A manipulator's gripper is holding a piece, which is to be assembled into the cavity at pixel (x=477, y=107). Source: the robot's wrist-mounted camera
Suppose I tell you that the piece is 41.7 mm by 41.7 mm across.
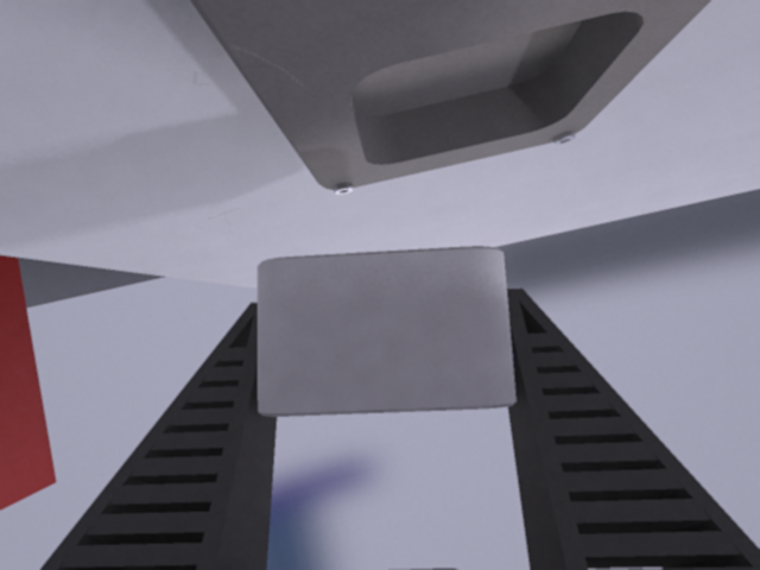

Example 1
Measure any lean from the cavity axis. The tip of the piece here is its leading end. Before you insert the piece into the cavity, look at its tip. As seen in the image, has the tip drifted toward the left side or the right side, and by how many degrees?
The right side, 9 degrees
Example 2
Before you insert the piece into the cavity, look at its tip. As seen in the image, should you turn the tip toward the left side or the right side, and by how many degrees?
The left side, 9 degrees
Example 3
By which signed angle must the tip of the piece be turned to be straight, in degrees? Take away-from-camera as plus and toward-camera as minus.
-7°
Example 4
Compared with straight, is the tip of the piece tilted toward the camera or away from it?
The tip is tilted 7° away from the camera.
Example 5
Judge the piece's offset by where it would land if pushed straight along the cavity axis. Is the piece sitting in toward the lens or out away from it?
out
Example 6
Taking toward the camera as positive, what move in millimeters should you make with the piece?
7 mm
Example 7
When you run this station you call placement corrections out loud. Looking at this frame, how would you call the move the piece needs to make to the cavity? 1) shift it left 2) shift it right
2
